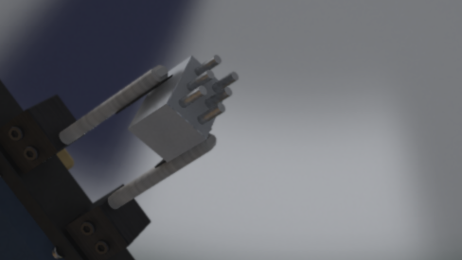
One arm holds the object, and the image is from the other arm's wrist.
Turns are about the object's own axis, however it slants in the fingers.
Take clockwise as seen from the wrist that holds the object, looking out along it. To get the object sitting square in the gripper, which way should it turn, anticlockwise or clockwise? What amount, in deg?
anticlockwise, 19 degrees

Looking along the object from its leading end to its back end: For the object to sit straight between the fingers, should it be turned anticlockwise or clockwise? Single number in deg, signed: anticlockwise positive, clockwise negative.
-19

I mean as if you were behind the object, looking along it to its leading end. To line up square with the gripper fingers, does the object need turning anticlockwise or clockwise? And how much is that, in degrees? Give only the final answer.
anticlockwise, 19 degrees
